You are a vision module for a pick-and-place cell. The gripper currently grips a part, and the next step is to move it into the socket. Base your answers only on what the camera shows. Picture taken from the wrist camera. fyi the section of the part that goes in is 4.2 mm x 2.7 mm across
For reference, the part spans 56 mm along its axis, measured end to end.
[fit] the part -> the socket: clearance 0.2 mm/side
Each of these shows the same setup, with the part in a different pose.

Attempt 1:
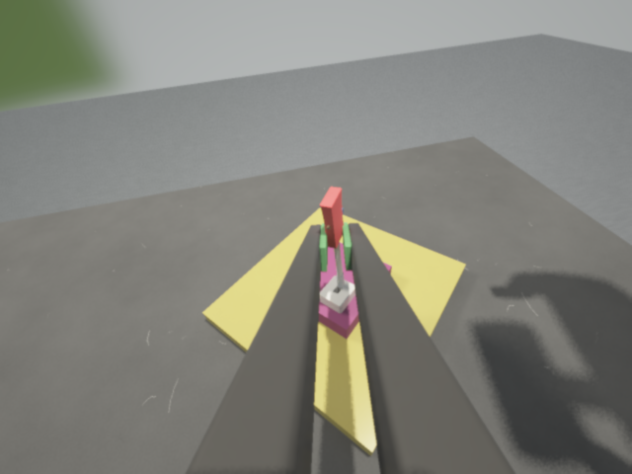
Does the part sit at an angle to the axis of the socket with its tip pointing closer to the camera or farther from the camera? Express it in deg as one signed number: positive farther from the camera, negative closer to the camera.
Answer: +1
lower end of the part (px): x=341, y=284
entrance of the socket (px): x=337, y=289
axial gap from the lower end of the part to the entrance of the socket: 1 mm

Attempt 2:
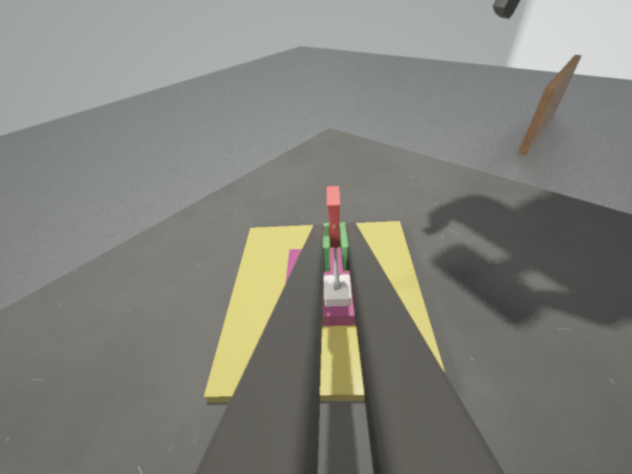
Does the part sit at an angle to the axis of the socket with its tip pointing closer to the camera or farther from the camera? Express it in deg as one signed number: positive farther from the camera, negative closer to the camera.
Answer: 0
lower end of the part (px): x=337, y=286
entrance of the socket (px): x=337, y=286
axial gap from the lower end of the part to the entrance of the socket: 0 mm
